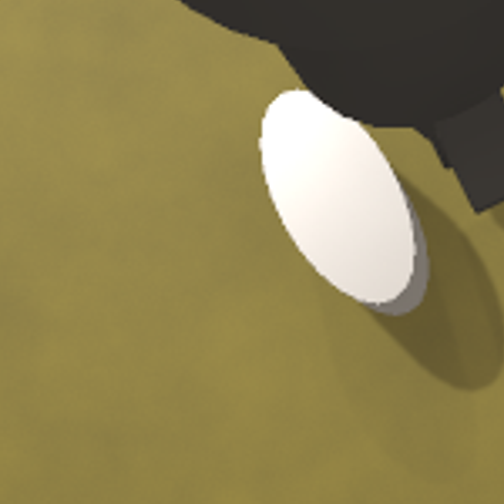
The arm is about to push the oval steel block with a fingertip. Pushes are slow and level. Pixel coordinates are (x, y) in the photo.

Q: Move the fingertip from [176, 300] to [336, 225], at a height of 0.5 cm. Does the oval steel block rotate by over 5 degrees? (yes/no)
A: no
